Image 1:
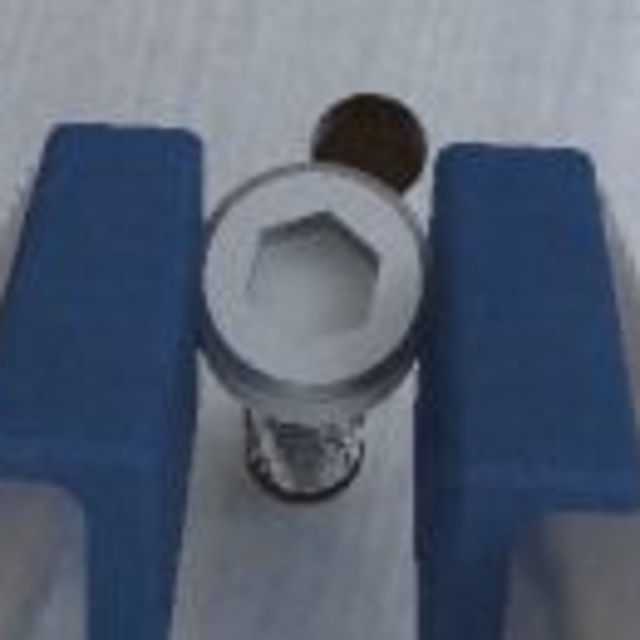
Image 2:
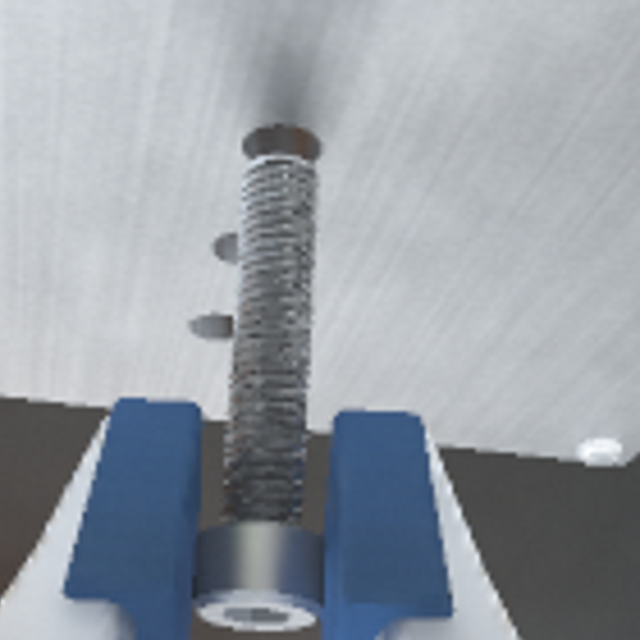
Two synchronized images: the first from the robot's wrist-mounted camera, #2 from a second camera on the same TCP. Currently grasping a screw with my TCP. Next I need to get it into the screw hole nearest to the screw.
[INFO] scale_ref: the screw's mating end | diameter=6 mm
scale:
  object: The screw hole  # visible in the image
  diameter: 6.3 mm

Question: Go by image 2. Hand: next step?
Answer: It's lined up and straight, so slide it straight in.
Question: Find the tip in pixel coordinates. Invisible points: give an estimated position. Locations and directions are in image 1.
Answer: (304, 437)
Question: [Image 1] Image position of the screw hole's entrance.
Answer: (303, 445)
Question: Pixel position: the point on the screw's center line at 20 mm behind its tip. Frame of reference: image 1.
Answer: (308, 358)
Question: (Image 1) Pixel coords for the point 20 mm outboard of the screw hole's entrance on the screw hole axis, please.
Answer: (308, 369)
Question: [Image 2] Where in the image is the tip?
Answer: (280, 173)
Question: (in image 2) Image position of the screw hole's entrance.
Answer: (282, 147)
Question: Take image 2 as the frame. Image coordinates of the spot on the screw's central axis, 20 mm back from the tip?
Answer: (267, 416)
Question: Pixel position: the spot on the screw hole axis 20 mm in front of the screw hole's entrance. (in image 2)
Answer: (268, 387)
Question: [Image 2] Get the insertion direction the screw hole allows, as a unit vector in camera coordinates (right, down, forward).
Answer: [0.06, -0.96, 0.28]
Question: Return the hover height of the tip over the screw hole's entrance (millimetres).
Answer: 2.2
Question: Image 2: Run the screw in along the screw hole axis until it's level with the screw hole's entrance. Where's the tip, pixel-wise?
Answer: (282, 148)
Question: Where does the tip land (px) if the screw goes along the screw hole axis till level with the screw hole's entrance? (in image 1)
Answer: (303, 444)
